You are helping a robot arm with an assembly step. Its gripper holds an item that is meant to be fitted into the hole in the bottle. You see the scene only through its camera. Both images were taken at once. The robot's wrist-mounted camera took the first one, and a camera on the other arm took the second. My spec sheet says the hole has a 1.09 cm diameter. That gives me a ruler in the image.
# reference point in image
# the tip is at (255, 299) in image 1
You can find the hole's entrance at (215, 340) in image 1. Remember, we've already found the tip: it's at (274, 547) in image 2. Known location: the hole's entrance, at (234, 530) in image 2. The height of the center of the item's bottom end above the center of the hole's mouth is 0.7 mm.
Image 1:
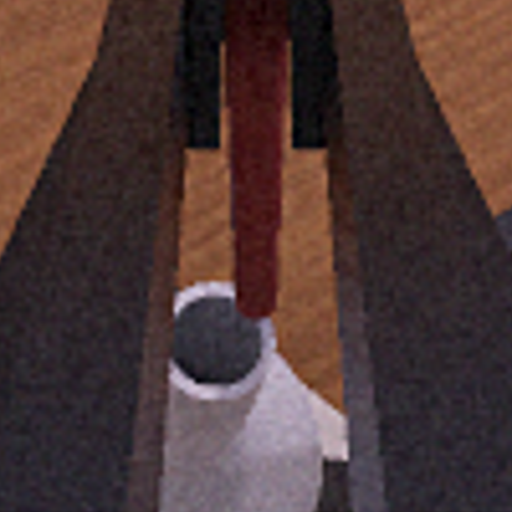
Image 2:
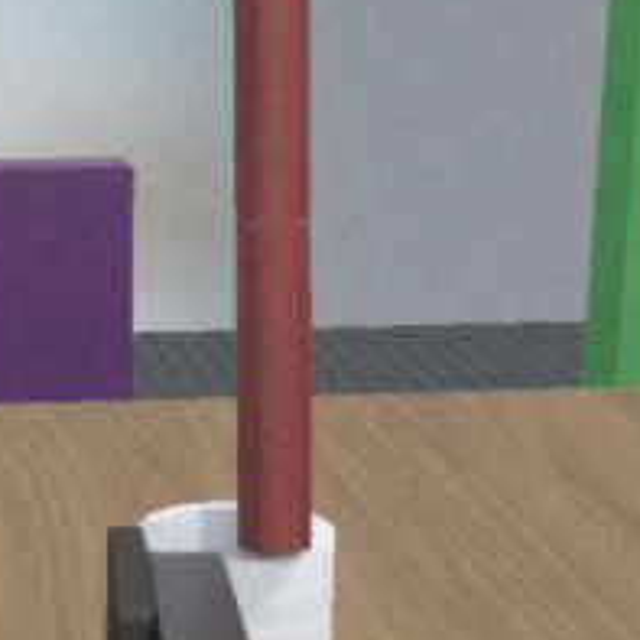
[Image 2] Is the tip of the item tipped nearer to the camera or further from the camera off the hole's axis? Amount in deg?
8° nearer
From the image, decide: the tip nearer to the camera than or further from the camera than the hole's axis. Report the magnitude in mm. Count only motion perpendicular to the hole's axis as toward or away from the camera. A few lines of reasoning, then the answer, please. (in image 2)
Image 2: tip at (274, 547), hole at (234, 530)
Image 1: tip at (255, 299), hole at (215, 340)
Let g be the gap along the axis, d the offset away from image 2's camera, and s the offset to the right in image 2
s ≈ 2.8 mm
In image 2 it looks -1.1 mm out along the axis: 0.96 g + 0.3 d = -1.1
In image 1 it looks 3.0 mm across the axis (right is positive): -0.77 d - 0.63 s = 3.0
Solving: g = 0.8 mm, d = -6.2 mm
Answer: 6.2 mm nearer
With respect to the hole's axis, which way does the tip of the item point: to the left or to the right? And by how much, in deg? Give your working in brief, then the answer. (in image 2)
Tip at (274, 547)
30 mm back along its center line: (272, 93)
If it were straight, that would be at (287, 95)
The difference has a component of 14.7 px to the left
At about 15.65 px/mm, that's 14.7 / 15.65 = 0.9 mm
Its rear end leans asin(0.9 / 30) = 2° that way, so its tip points to the right
Answer: 2° right
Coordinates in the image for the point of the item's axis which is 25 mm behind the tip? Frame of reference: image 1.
(255, 238)
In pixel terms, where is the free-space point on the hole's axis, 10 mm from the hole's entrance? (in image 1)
(224, 312)
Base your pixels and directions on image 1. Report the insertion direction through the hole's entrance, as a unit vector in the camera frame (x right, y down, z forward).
[-0.12, 0.49, 0.86]
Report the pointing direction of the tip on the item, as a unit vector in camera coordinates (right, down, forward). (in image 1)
[0.00, 0.42, 0.91]
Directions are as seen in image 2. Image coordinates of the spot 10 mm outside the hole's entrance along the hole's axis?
(237, 391)
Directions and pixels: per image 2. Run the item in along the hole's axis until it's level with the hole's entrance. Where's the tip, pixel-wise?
(274, 557)
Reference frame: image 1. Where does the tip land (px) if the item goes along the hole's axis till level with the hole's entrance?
(255, 301)
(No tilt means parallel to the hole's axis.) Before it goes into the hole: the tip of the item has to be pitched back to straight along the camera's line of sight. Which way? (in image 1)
Toward the lens
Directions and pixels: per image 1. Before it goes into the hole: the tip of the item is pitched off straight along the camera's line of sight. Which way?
Away from the lens
